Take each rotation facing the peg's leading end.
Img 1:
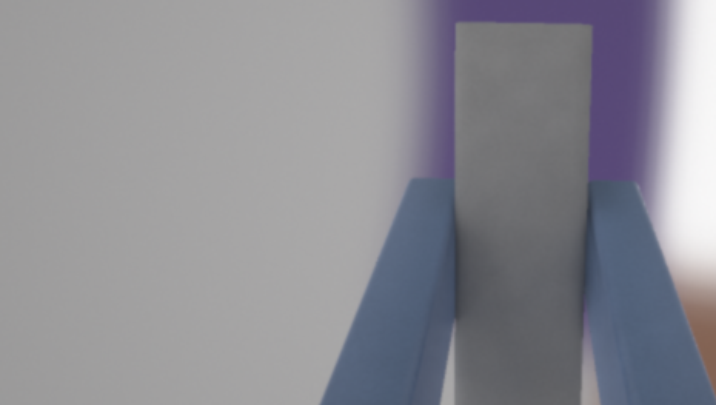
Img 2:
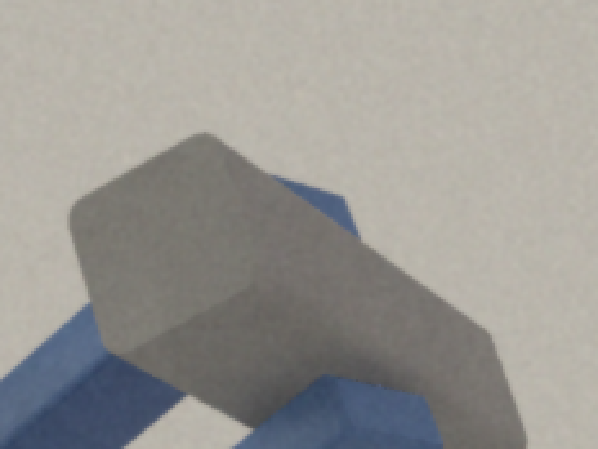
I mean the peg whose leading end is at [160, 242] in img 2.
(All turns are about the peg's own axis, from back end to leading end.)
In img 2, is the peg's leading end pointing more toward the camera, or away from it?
toward
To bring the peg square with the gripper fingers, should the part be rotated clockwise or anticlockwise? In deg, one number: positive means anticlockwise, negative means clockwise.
3.0
